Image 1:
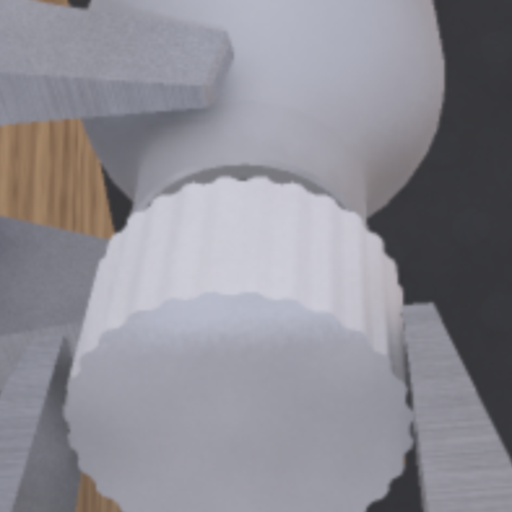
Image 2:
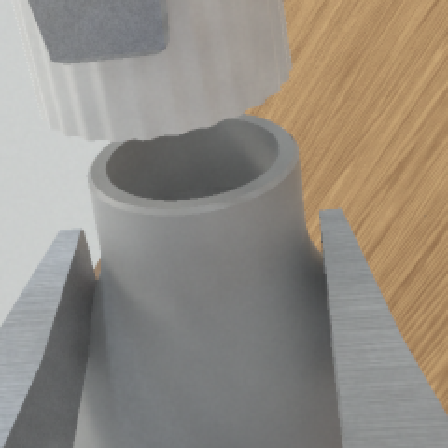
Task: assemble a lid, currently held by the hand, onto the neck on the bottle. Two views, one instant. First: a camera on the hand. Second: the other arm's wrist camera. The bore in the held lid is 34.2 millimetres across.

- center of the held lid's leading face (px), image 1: (248, 304)
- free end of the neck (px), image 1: (247, 259)
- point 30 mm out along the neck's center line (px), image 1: (235, 427)
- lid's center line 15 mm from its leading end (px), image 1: (241, 387)
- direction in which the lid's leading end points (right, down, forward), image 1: [0.03, -0.48, 0.88]
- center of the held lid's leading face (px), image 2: (166, 83)
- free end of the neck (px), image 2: (192, 155)
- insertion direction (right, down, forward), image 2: [0.11, 0.94, 0.33]
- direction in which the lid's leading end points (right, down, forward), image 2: [0.15, 0.93, 0.32]
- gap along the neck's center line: 12.2 mm
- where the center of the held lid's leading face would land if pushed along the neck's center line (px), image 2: (176, 153)
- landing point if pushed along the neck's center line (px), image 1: (252, 243)
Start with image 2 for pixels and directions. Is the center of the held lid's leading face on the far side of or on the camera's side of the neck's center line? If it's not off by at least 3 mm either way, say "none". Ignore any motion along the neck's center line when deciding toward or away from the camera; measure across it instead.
none
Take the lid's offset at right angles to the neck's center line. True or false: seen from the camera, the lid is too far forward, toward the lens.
False
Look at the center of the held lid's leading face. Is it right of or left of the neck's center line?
left
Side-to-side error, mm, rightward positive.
-2.5 mm
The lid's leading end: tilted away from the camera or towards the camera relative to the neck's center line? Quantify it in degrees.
0°
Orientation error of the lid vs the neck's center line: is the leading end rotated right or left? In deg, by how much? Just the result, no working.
3° right
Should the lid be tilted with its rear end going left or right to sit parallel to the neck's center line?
right
